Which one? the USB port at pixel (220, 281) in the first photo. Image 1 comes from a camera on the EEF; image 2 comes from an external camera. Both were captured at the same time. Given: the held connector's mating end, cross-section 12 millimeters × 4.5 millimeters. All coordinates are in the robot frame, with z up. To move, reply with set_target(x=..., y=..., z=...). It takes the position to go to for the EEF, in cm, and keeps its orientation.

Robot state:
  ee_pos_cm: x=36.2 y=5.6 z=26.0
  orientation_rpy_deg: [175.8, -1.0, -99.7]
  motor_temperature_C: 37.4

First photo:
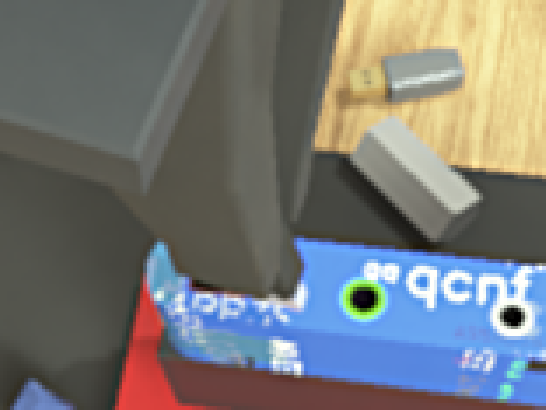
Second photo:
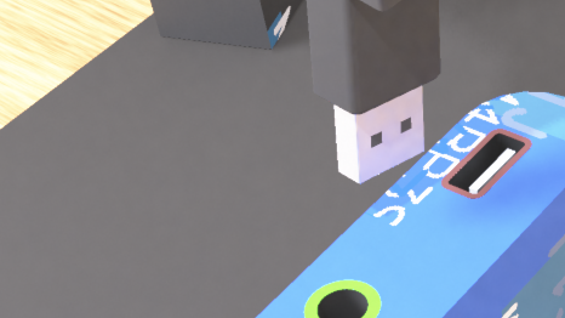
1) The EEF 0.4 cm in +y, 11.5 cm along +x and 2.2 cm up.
set_target(x=47.7, y=6.0, z=28.2)
